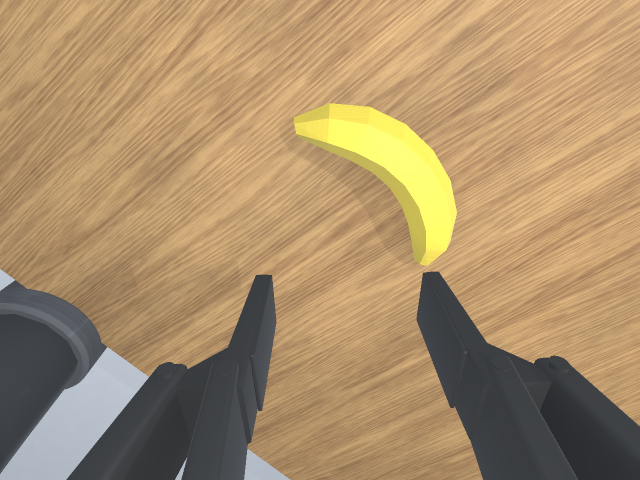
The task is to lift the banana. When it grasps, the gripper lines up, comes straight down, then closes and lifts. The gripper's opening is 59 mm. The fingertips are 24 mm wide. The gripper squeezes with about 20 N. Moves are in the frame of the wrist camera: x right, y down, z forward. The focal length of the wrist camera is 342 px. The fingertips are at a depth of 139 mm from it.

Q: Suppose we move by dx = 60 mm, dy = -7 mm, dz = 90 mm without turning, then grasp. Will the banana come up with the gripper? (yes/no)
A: no

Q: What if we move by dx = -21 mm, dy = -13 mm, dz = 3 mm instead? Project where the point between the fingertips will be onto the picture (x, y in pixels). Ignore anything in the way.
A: (294, 265)

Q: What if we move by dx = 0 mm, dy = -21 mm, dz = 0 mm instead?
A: (346, 245)
